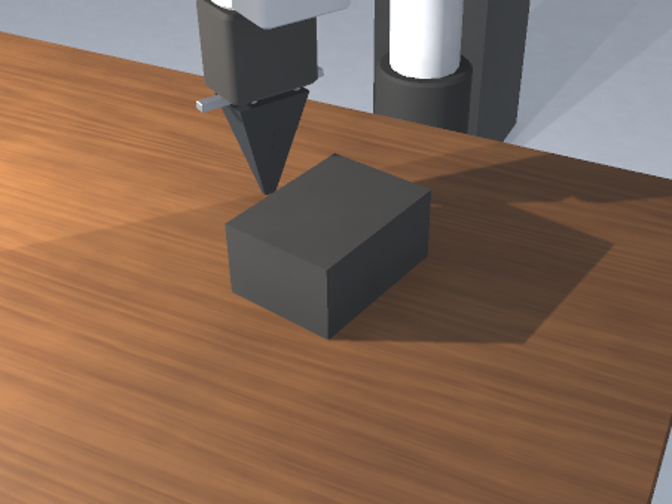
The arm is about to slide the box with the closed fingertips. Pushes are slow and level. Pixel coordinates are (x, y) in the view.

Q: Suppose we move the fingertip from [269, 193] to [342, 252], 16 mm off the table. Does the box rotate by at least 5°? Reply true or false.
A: true
